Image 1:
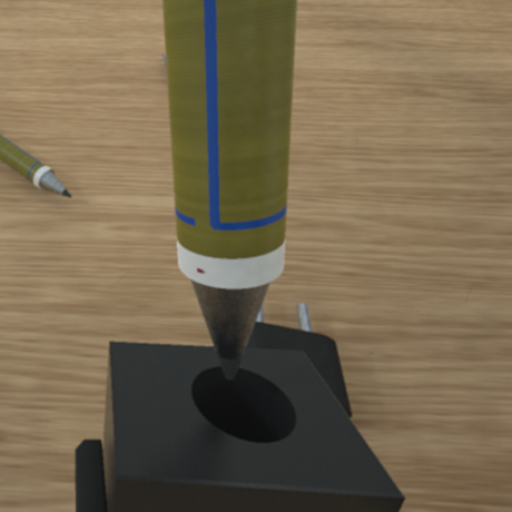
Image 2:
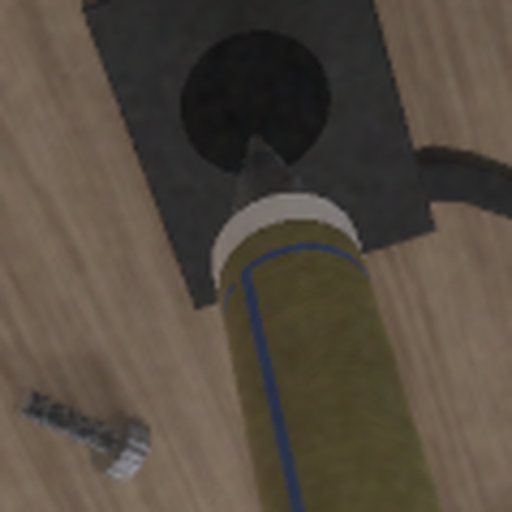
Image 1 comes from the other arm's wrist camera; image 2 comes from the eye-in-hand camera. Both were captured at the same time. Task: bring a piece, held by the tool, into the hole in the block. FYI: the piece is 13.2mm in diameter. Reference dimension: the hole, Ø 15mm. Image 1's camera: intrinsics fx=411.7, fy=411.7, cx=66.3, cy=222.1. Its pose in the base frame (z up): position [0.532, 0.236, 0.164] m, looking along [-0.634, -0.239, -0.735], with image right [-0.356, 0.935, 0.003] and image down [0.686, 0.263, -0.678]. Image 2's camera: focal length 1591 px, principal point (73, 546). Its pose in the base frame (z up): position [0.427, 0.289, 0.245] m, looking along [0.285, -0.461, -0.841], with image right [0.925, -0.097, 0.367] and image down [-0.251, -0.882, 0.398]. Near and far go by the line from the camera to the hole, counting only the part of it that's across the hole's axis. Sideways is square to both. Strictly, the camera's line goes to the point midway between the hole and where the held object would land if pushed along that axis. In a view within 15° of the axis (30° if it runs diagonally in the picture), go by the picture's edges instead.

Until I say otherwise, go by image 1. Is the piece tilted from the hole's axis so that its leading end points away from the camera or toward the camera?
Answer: Away
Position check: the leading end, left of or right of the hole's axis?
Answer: Left
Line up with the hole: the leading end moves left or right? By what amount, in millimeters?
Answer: Right, 2.3 mm
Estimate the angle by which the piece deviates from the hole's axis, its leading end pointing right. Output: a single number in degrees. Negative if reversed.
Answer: 8
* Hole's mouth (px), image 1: (241, 400)
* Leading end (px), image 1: (229, 376)
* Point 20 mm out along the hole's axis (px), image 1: (267, 288)
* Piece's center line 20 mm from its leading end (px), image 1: (228, 262)
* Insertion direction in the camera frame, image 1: [-0.01, 0.92, 0.38]
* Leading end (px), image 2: (255, 141)
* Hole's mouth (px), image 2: (255, 105)
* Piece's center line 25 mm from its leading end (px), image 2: (293, 288)
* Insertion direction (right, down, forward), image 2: [0.02, -0.59, 0.81]
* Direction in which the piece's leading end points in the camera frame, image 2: [-0.05, -0.70, 0.71]
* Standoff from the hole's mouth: 3.7 mm
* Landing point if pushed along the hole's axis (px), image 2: (252, 127)
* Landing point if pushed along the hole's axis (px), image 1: (225, 395)
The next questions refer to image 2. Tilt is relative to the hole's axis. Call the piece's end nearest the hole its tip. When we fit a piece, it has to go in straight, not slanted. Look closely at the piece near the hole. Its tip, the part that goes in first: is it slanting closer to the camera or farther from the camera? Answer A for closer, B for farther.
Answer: A
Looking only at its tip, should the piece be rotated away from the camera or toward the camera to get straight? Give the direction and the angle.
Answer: Away from the camera, 9°
